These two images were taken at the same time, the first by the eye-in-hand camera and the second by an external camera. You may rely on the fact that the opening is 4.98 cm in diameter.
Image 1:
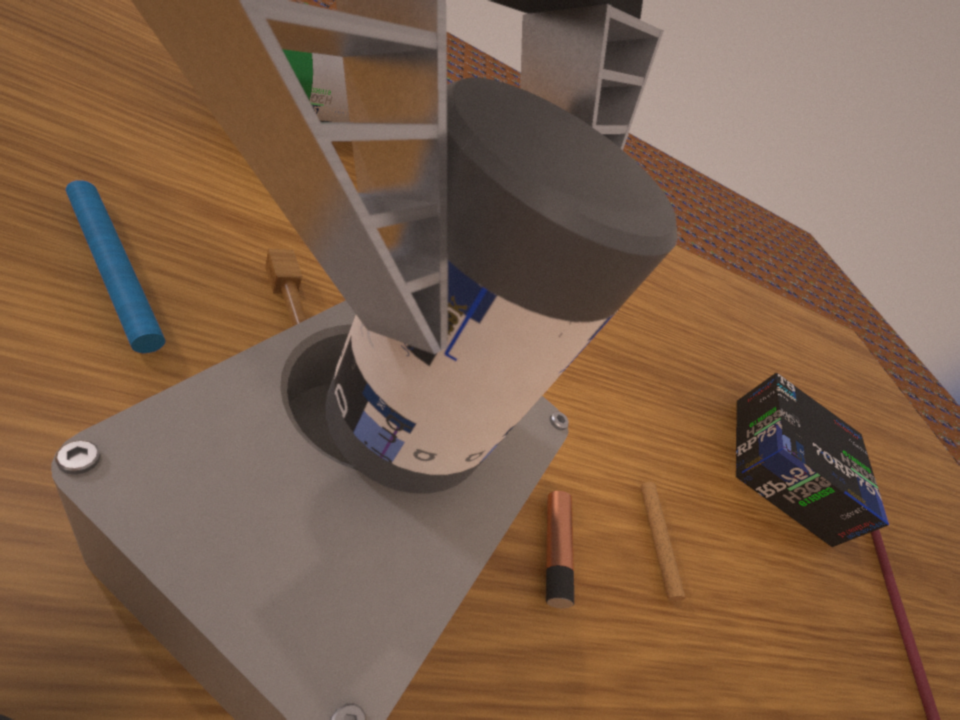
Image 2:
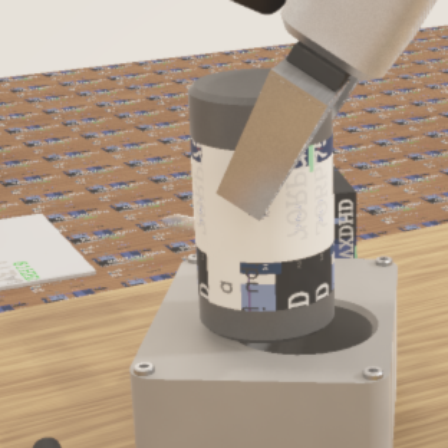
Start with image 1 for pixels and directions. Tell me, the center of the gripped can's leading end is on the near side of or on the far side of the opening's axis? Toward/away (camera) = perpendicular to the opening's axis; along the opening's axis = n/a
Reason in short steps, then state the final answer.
Image 1: bottom at [409, 419], opening at [377, 391]
Image 2: bottom at [267, 318], opening at [303, 324]
Let g be the gap along the axis, d the offset away from image 1's camera, and s the offset to the right in image 1
s ≈ 12.0 mm
In image 1 it looks -3.5 mm out along the axis: 0.64 g + 0.77 d - 0.05 s = -3.5
In image 2 it looks 2.2 mm out along the axis: 0.92 g - 0.38 d - 0.08 s = 2.2
Solving: g = 1.4 mm, d = -4.9 mm
Final answer: near side
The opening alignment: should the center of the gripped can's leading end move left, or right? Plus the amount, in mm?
left, 12.0 mm
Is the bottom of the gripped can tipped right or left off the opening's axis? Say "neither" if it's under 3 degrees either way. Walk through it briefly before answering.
Bottom at [409, 419]
50 mm back along its center line: [483, 297]
If it were straight, that would be at [483, 297]
The difference has a component of 0.3 px left
At about 4.53 px/mm, that's 0.3 / 4.53 = 0.1 mm
Its upper end leans asin(0.1 / 50) = 0° that way
Final answer: neither
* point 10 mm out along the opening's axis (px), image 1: [387, 371]
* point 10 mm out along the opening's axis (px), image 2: [302, 298]
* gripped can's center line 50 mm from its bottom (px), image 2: [263, 183]
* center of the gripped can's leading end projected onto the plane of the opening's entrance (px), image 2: [267, 322]
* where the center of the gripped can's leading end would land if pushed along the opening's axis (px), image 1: [407, 422]
